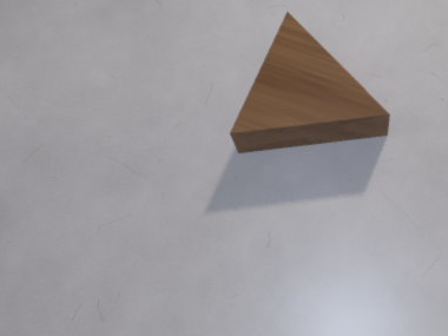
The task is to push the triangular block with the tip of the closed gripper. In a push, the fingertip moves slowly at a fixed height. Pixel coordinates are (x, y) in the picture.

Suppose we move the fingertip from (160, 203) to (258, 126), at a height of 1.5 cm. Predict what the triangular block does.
It slides along with almost no turn.
